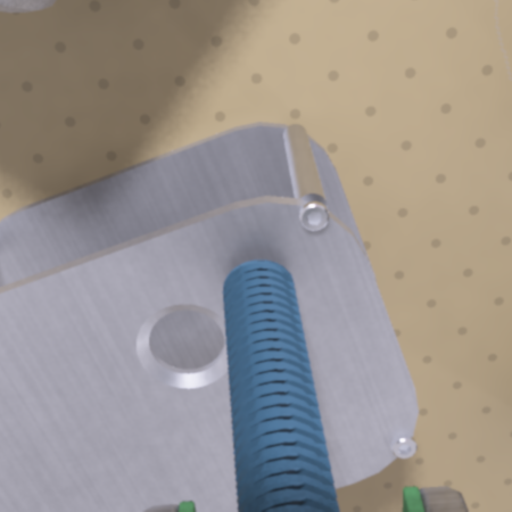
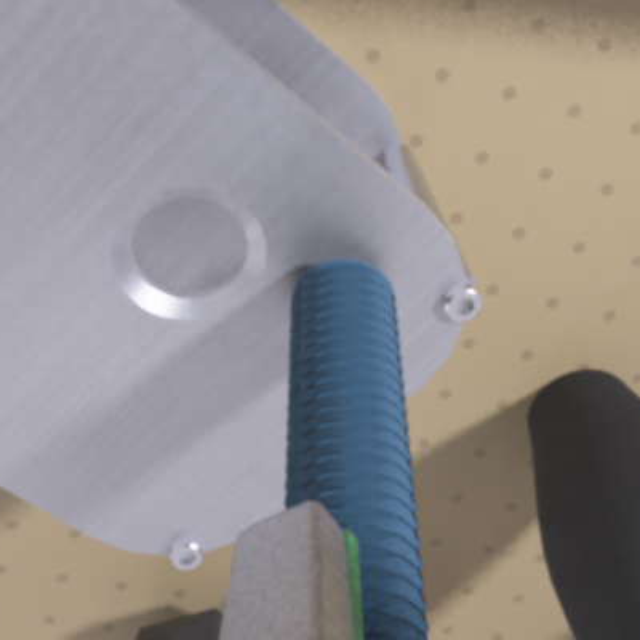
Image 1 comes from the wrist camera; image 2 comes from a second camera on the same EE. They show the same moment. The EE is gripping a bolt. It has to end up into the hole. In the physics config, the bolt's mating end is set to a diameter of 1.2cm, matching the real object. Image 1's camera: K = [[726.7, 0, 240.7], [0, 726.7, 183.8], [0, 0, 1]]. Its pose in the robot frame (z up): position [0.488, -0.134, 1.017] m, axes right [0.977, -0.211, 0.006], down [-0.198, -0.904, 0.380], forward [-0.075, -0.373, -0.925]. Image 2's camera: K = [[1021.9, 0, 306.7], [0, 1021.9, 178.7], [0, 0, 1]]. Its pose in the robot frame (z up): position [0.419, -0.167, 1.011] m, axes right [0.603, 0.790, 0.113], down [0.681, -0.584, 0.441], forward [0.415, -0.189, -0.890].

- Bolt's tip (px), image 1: (258, 286)
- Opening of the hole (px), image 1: (186, 347)
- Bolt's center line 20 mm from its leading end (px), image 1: (270, 379)
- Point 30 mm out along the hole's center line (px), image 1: (171, 479)
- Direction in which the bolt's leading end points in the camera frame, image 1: [-0.07, -0.52, 0.85]
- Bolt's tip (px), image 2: (342, 297)
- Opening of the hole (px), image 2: (189, 255)
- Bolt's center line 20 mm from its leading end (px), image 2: (347, 430)
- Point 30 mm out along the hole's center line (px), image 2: (193, 434)
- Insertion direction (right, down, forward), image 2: [-0.11, -0.44, 0.89]
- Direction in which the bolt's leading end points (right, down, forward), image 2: [0.01, -0.55, 0.83]
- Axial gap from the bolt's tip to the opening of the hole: 2.1 mm
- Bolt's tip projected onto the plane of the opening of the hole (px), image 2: (340, 287)
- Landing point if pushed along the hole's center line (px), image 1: (257, 280)

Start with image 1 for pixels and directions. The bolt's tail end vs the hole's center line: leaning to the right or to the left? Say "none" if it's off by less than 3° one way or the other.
Right

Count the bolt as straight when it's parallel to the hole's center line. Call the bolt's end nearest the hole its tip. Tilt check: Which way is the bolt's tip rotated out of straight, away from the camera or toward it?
The tip is rotated 9° toward the camera.

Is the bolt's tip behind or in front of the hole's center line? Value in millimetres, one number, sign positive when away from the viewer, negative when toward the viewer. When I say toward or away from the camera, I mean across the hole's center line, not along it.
-13.5

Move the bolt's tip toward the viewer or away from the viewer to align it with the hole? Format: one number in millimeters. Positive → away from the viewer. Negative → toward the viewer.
13.5

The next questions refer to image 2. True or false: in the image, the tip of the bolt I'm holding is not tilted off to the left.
True

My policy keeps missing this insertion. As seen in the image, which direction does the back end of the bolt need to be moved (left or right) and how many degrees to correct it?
Right, 8 degrees
